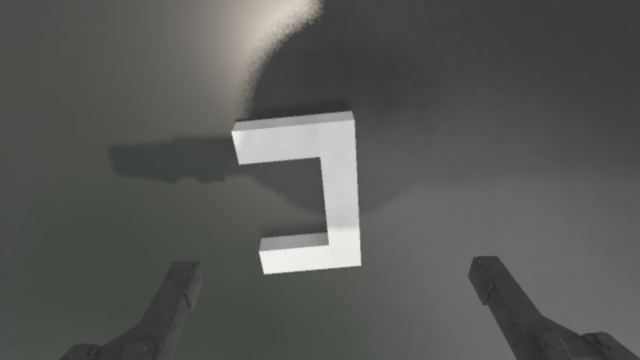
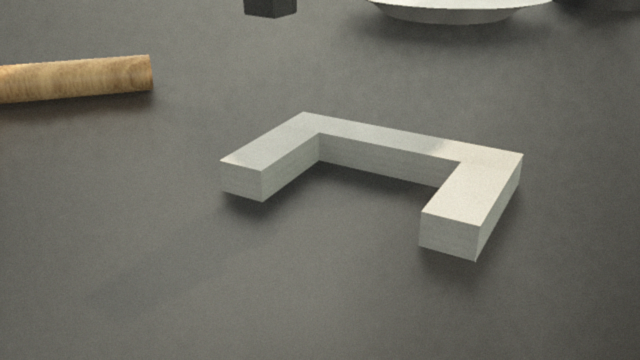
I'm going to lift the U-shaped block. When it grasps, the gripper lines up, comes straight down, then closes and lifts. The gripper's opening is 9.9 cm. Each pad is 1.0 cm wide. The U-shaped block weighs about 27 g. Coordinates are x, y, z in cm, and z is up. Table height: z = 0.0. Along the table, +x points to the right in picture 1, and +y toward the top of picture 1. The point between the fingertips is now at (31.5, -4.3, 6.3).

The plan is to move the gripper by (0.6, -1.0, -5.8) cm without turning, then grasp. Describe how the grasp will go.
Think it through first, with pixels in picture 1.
Open fingertips: (243, 203) and (434, 201)
Their height above the table: 0.5 cm
Way in: clear.
The fingers overlap it by 0.6 cm from their tips.
Width at the pads: 1.6 cm
Once gripped, the pads press on it about 5° from head-on.
Weight: about 27 g
Center of mass: (316, 199), 1.4 cm horizontally from the middle of where it's gripped
The pads can hold that.
Answer: It's held firmly, and lifts cleanly.

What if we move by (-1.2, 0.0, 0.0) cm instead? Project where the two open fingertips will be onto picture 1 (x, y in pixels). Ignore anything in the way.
(168, 271) and (438, 266)
